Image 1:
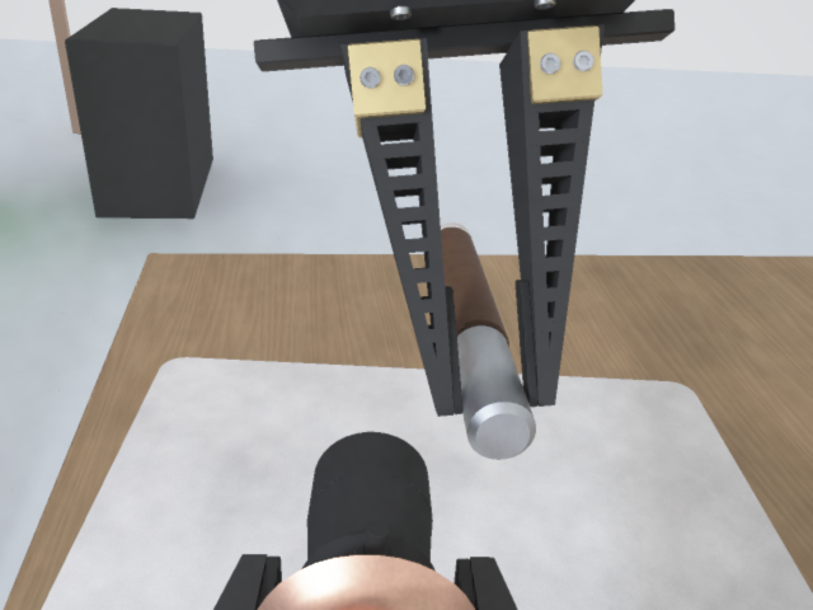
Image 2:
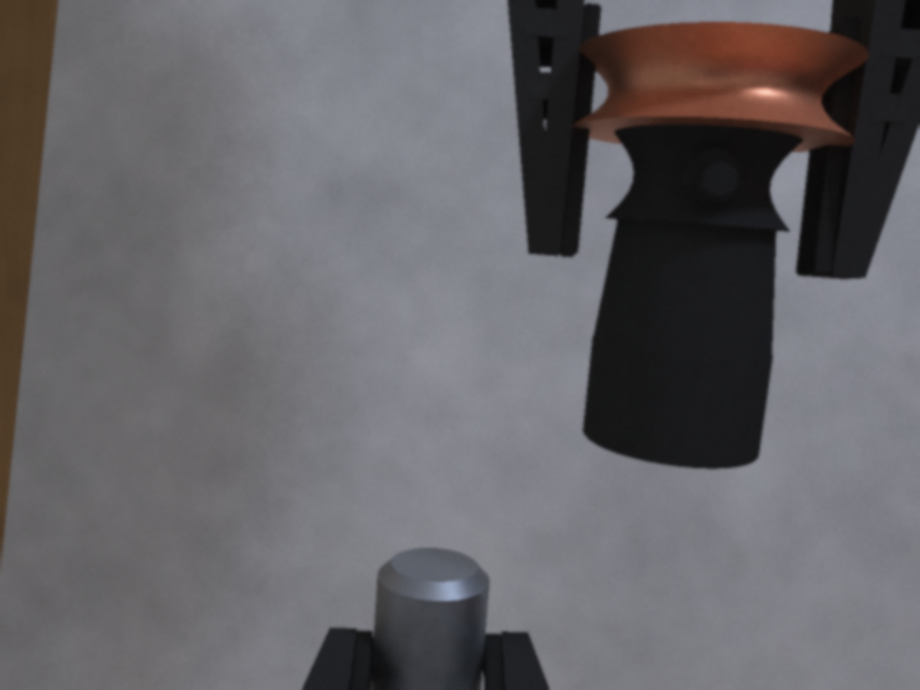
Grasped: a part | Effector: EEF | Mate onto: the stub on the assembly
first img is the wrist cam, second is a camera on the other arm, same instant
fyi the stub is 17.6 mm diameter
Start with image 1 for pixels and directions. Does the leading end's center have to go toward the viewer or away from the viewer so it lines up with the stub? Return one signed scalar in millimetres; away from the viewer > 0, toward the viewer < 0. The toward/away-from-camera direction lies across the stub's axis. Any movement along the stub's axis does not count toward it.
10.6

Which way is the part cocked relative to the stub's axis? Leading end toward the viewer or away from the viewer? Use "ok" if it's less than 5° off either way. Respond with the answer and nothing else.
ok

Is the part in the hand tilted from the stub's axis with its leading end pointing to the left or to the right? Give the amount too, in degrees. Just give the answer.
0°
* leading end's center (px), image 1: [371, 479]
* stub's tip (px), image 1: [502, 436]
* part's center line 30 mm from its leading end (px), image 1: [368, 586]
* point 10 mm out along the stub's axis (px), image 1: [509, 461]
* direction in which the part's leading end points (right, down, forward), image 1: [-0.03, -0.38, 0.92]
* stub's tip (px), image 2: [434, 563]
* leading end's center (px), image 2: [668, 442]
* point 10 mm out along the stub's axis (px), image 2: [439, 501]
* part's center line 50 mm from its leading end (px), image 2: [712, 79]
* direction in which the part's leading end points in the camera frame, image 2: [-0.08, 0.99, 0.15]
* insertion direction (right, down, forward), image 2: [-0.07, 0.99, 0.11]
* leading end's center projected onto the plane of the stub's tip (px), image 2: [652, 599]
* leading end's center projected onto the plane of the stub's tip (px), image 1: [372, 417]

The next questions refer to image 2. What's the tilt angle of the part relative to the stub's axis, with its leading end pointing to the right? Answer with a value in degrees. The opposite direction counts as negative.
-1
